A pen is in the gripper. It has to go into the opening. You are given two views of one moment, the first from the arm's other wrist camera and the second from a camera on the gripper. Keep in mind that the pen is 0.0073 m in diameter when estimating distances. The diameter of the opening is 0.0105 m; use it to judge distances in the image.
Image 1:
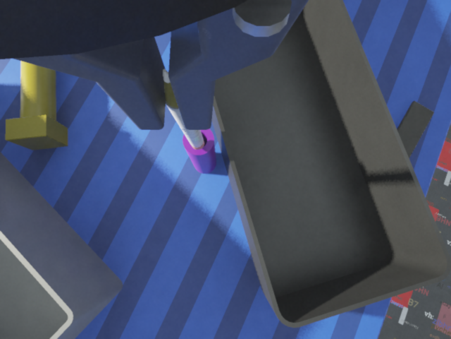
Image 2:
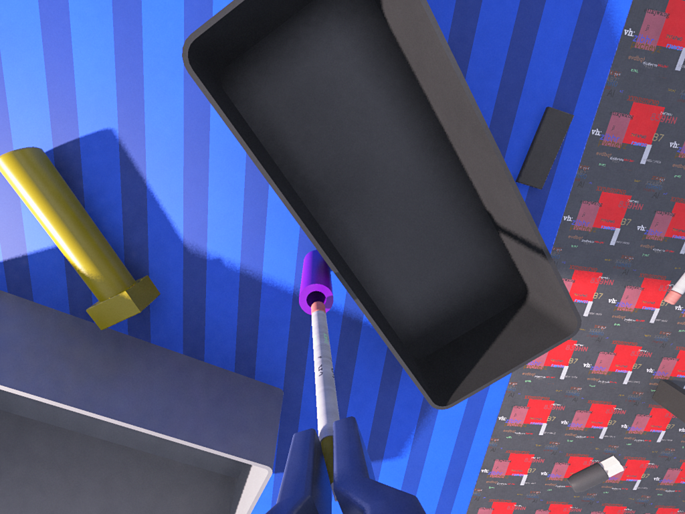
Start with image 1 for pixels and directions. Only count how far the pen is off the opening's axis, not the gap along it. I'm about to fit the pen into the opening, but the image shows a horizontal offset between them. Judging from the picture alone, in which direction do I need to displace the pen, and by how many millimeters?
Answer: Right, 1 mm.

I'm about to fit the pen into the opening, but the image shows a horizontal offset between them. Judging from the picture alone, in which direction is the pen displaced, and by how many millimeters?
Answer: Left, 1 mm.

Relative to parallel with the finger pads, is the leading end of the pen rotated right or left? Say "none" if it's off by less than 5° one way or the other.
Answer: none

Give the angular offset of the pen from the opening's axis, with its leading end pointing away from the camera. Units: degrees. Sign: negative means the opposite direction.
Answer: 6

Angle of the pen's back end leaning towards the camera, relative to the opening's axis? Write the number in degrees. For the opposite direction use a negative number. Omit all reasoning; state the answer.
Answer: 6

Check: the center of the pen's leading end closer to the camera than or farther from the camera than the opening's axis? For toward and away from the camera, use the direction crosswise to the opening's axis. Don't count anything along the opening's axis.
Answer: closer

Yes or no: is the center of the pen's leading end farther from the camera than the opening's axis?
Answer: no
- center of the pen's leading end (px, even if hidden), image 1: (197, 143)
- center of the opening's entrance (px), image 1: (198, 139)
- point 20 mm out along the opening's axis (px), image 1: (195, 128)
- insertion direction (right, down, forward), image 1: [-0.01, 0.18, 0.98]
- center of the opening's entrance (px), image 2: (316, 299)
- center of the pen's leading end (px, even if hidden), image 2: (318, 306)
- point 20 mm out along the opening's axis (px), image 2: (316, 317)
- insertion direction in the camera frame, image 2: [-0.07, -0.30, 0.95]
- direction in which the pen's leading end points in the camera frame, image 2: [-0.11, -0.39, 0.91]
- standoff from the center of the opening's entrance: 2 mm
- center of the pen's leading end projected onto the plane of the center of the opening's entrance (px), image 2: (318, 304)
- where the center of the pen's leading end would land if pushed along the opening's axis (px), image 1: (198, 144)
